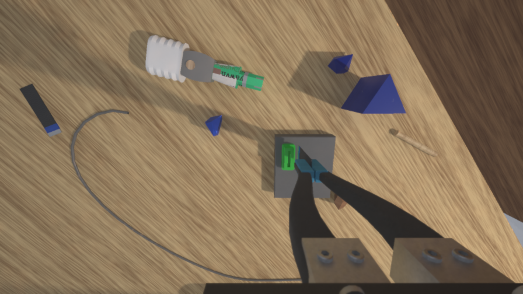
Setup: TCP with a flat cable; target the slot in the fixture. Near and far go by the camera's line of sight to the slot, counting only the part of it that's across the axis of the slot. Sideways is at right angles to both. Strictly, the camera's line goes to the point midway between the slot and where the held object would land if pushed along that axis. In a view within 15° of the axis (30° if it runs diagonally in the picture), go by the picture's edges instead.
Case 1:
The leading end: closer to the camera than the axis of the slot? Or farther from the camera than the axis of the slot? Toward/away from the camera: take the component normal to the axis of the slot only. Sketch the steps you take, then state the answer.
Leading end at [298, 153], slot at [289, 159]
Gap along the axis ≈ 1.7 mm
Pushed straight in, it lands at [297, 152]
Its miss has a component of 2.8 px closer to the camera
Scale that way ≈ 0.99 px/mm
Offset = 2.8 / 0.99 = 2.8 mm
Answer: closer
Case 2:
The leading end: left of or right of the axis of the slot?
right
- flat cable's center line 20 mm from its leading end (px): [302, 158]
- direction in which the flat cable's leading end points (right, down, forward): [0.00, -0.20, 0.98]
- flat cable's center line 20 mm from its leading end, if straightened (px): [301, 159]
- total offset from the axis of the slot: 10.6 mm
